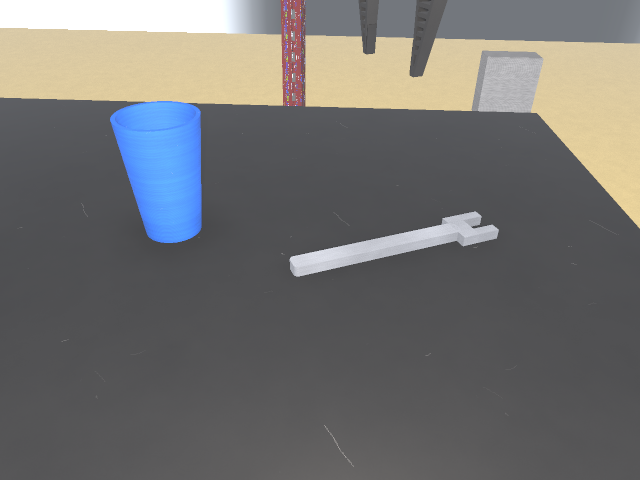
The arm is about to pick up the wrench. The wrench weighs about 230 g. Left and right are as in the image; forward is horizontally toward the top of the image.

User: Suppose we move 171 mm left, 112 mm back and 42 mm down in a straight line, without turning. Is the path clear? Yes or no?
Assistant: No
